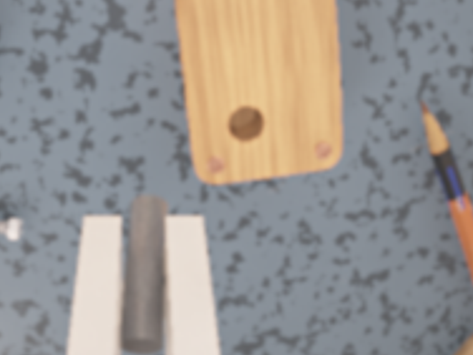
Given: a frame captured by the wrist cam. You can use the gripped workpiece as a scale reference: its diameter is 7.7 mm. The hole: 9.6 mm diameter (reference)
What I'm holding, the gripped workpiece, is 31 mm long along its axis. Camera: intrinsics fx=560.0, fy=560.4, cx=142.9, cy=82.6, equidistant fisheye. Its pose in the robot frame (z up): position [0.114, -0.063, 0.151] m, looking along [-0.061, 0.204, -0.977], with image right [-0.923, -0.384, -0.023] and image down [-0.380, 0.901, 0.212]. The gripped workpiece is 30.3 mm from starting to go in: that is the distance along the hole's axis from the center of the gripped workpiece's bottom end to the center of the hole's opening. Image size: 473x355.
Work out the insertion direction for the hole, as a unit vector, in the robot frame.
[0.00, 0.00, -1.00]

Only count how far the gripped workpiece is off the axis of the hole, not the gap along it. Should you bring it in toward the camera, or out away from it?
In toward the camera

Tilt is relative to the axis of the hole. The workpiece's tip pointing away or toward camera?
toward

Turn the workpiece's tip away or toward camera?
away

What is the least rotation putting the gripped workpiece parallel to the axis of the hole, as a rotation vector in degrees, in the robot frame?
[27, 9, 0]

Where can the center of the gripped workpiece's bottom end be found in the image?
[149, 206]

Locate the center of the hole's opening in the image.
[246, 124]

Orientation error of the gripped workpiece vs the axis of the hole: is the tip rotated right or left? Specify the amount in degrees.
Right, 8°

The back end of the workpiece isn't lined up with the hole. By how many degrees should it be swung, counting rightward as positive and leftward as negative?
+8°

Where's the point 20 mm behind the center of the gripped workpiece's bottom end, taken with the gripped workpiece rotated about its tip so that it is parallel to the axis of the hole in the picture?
[147, 254]

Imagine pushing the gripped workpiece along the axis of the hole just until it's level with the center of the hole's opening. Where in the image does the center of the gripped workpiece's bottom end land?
[150, 156]

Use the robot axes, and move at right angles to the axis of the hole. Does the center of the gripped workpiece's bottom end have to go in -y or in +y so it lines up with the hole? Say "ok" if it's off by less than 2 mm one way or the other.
-y

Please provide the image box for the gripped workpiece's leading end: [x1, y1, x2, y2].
[130, 194, 168, 217]

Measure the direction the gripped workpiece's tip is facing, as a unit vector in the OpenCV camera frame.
[0.05, -0.65, 0.76]

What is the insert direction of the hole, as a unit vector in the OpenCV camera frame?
[0.02, -0.21, 0.98]

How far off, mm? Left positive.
25.5 mm

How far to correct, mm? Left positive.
-25.5 mm
